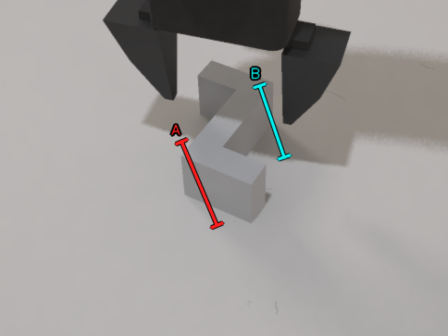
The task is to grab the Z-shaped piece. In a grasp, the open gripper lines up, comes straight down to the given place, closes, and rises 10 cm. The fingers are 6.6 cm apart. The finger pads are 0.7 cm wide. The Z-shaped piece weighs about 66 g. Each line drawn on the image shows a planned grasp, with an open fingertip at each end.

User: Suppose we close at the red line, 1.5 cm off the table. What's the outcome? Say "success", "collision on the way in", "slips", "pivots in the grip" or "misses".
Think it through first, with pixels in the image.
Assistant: Open fingertips: (181, 141) and (217, 225)
Way in: clear.
The fingers overlap it by 1.8 cm from their tips.
They meet a corner or a slope.
That's too steep for friction to hold.
Answer: slips
